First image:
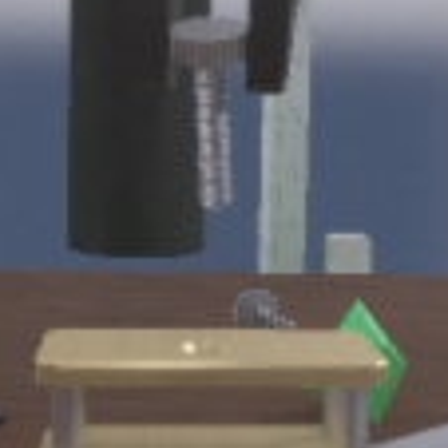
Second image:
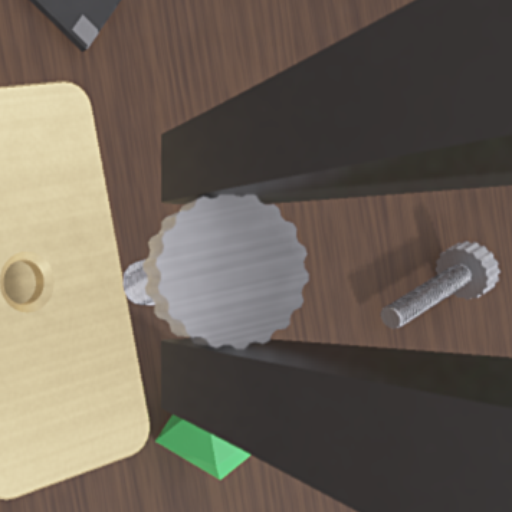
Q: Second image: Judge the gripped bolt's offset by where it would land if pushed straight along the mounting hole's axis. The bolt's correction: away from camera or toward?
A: Toward the camera.
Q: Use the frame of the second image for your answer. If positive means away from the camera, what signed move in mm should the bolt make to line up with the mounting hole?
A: -4 mm
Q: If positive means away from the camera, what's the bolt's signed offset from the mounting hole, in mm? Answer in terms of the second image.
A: +4 mm
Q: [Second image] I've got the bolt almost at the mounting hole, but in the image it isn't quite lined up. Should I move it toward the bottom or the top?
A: top
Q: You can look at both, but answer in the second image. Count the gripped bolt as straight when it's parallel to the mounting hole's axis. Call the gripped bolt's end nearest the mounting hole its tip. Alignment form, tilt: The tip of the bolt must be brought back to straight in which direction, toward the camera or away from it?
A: The tip must be brought back 21.0° toward the camera.
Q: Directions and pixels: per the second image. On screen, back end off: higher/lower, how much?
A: Higher, 1.6°
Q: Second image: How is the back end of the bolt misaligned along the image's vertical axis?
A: Tilted up
